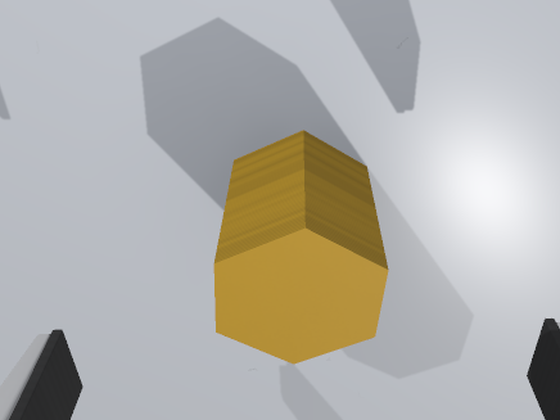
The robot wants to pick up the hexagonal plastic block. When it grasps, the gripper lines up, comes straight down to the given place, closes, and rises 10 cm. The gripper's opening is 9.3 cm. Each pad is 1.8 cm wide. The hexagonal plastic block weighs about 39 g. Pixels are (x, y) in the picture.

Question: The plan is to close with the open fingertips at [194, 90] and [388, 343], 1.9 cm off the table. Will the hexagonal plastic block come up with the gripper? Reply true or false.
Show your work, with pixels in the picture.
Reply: Way in: clear.
The fingers overlap it by 1.9 cm from their tips.
Width at the pads: 3.6 cm
Once gripped, the pads press on it head-on.
Weight: about 39 g
Center of mass: [298, 241], 0.3 cm horizontally from the middle of where it's gripped
The pads can hold that.
Answer: true
